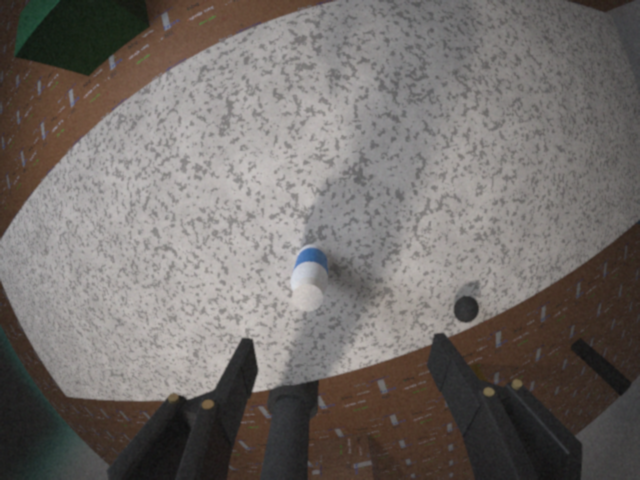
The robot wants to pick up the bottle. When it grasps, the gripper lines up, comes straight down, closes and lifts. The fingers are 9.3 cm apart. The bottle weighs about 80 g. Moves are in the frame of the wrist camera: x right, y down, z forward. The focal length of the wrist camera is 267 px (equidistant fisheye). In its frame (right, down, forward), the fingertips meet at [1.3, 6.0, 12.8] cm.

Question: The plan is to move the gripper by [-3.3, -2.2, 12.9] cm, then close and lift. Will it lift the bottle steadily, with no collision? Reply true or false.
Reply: true

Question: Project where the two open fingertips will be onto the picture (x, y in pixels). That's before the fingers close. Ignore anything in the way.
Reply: [252, 278] and [346, 278]

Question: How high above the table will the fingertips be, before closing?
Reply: 8.7 cm

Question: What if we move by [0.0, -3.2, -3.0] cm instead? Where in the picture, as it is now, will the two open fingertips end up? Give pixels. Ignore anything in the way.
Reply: [234, 312] and [463, 305]

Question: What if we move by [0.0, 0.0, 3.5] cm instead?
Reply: [268, 333] and [410, 330]
